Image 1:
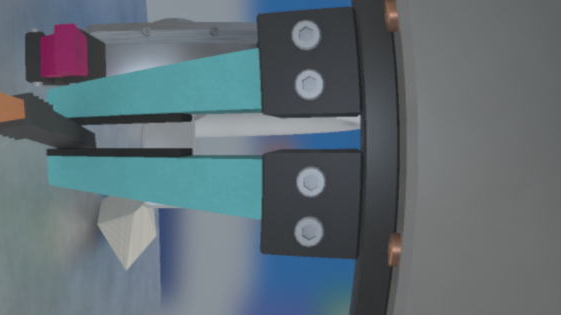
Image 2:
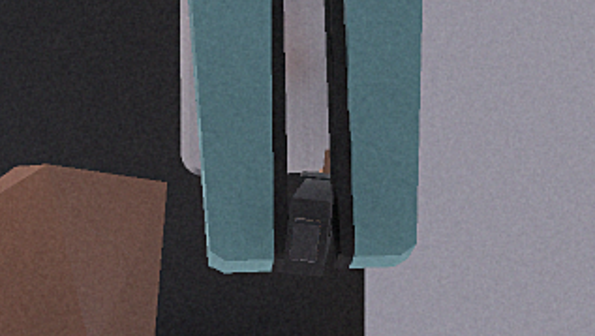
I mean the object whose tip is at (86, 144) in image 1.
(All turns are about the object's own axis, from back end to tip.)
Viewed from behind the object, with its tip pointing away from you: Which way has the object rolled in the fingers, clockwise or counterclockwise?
counterclockwise

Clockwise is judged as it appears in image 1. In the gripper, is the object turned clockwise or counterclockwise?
counterclockwise

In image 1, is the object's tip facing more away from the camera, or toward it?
away
